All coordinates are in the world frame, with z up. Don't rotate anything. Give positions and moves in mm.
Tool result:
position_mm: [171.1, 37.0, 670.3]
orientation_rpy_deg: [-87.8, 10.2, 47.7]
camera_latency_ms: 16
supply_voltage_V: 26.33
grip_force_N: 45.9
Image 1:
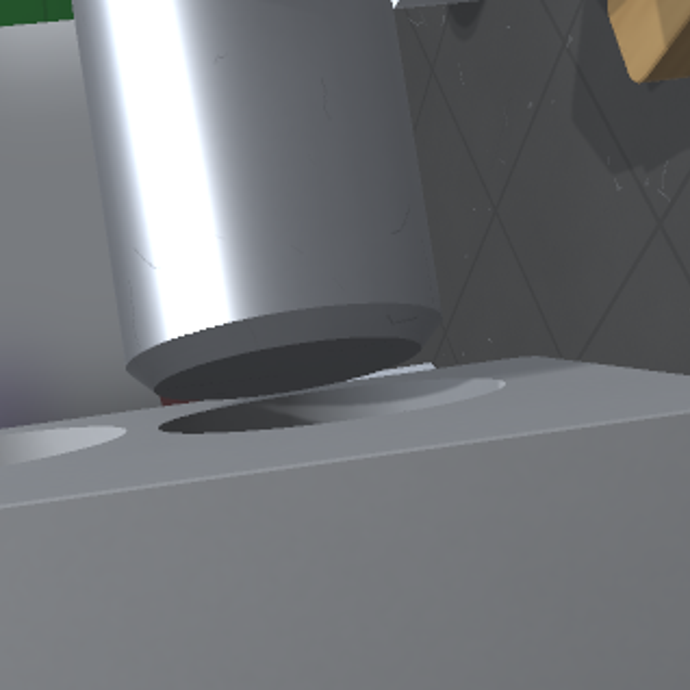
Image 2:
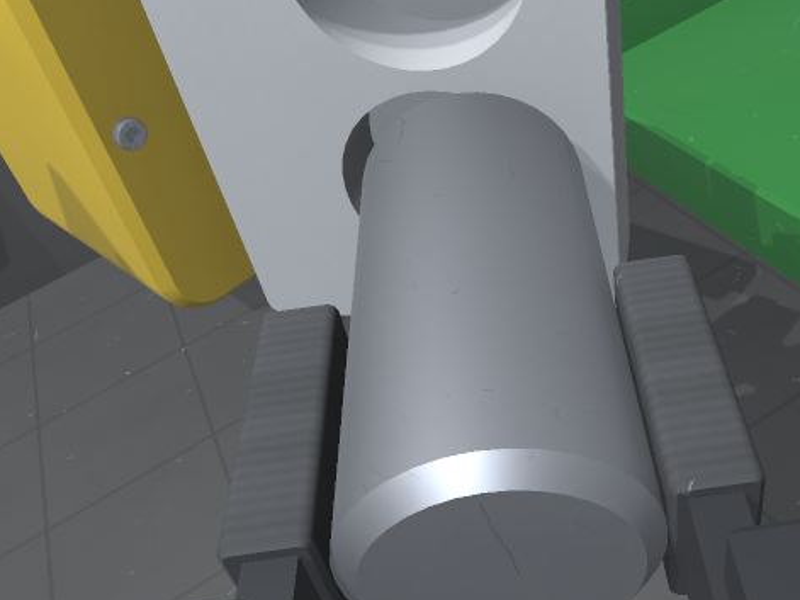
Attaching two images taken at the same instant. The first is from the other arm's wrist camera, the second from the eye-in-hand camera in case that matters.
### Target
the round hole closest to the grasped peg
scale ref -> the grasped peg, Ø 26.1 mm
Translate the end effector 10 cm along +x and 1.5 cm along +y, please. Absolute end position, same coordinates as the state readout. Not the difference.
[271.1, 52.0, 670.3]
